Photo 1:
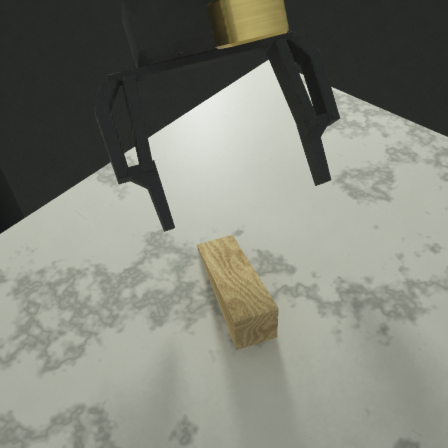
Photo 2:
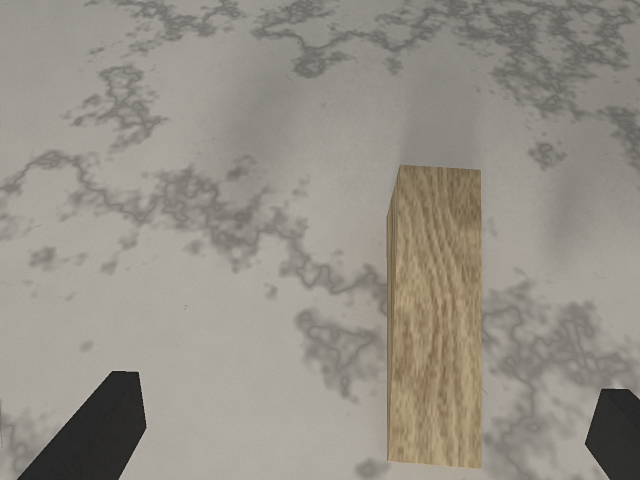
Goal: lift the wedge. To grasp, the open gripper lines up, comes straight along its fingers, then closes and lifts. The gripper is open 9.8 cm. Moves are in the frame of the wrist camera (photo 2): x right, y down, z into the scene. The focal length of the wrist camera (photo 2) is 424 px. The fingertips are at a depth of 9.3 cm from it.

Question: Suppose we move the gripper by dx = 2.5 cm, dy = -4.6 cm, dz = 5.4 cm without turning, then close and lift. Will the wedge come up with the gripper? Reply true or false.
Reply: true
